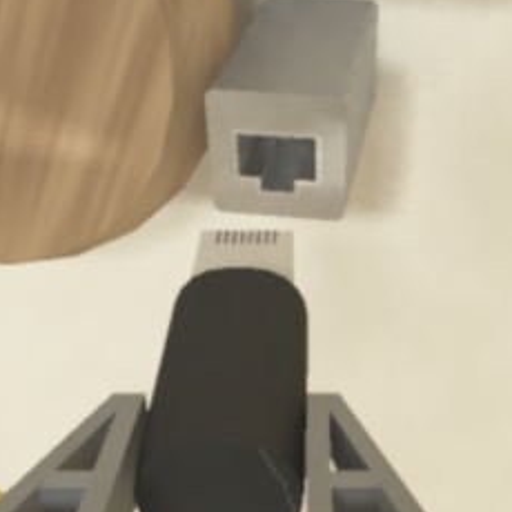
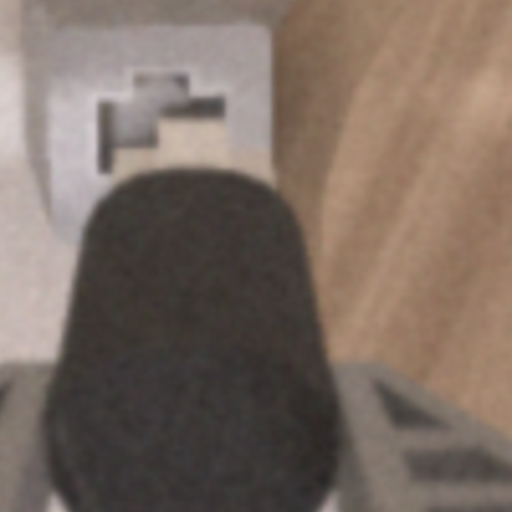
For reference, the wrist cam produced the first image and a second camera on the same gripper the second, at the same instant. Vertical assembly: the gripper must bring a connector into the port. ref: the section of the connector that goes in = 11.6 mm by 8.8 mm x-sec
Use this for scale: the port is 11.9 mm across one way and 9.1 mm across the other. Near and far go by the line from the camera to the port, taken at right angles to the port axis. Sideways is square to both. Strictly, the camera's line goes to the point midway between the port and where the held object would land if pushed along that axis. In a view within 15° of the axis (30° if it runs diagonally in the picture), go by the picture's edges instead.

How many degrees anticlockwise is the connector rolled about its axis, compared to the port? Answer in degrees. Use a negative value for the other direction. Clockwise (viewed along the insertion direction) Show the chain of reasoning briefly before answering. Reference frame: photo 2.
Across its tip, its midline runs from (117, 189) to (268, 189)
Matched to the port, that would run from (117, 189) to (268, 189)
So it's rolled about 0°
Answer: 0
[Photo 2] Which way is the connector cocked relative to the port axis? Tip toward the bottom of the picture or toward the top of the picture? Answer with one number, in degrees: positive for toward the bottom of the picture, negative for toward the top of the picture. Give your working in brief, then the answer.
Tip at (192, 189)
30 mm back along its center line: (192, 338)
If it were straight, that would be at (274, 298)
The difference has a component of 39.1 px toward the bottom of the picture
At about 16.19 px/mm, that's 39.1 / 16.19 = 2.4 mm
Its rear end leans asin(2.4 / 30) = 5° that way, so its tip points toward the top of the picture
Answer: -5
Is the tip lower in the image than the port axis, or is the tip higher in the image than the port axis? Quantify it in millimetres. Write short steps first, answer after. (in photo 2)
Tip at (192, 189), port at (161, 134)
Gap along the axis ≈ 25.7 mm
Pushed straight in, it lands at (148, 129)
Its miss has a component of 5.8 px toward the top of the picture
Scale that way ≈ 10.68 px/mm
Offset = 5.8 / 10.68 = 0.5 mm
Answer: Higher, 0.5 mm
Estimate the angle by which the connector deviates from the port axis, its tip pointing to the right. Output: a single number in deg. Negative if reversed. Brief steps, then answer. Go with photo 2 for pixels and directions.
Tip at (192, 189)
30 mm back along its center line: (192, 338)
If it were straight, that would be at (274, 298)
The difference has a component of 79.7 px to the left
At about 16.67 px/mm, that's 79.7 / 16.67 = 4.8 mm
Its rear end leans asin(4.8 / 30) = 9° that way, so its tip points to the right
Answer: 9
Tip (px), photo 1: (248, 252)
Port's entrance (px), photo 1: (276, 157)
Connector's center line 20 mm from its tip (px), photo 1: (238, 337)
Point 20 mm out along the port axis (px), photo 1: (248, 225)
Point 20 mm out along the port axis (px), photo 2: (196, 179)
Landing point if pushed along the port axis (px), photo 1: (285, 161)
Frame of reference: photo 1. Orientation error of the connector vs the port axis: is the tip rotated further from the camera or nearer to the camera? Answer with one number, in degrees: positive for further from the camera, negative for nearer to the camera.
8
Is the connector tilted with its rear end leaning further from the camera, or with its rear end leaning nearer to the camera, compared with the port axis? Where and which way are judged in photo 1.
Nearer
